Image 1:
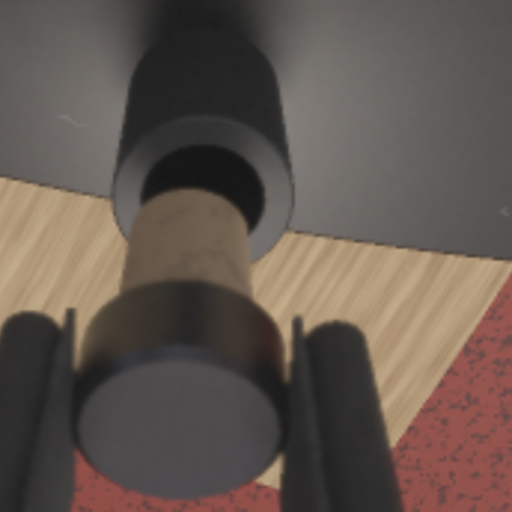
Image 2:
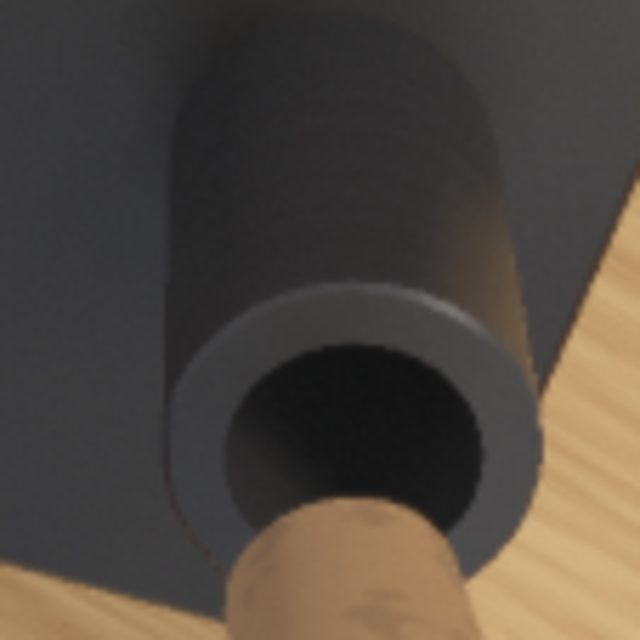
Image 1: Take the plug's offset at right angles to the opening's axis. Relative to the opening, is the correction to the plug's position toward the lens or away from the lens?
Away from the lens

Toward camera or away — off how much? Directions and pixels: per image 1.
0.8 mm toward the camera.

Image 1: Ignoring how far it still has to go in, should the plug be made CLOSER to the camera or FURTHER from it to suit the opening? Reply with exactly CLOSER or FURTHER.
FURTHER

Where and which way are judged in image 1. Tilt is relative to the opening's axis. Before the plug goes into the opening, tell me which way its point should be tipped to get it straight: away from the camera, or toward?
Away

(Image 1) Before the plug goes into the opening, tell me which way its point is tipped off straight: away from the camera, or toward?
Toward

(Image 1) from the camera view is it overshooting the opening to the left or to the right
to the left
